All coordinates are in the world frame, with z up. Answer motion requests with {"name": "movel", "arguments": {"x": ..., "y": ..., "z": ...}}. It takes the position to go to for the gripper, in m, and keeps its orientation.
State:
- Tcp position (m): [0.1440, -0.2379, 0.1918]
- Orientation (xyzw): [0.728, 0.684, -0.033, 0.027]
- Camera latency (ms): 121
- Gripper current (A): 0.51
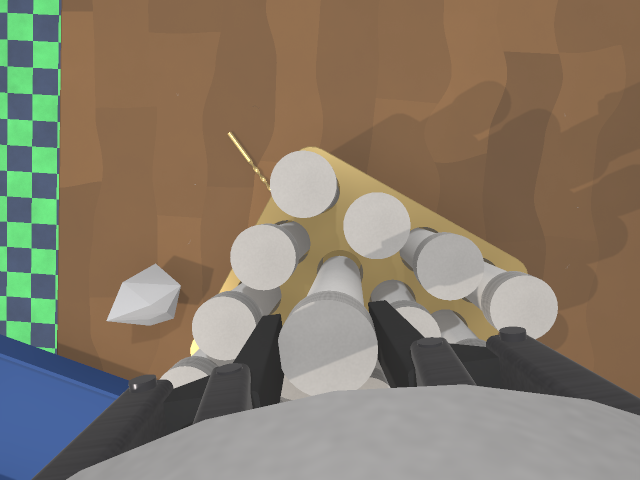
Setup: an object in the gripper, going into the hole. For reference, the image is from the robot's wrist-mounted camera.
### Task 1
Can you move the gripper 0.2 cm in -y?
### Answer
{"name": "movel", "arguments": {"x": 0.1440, "y": -0.2399, "z": 0.1918}}
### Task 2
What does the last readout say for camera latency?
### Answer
121 ms
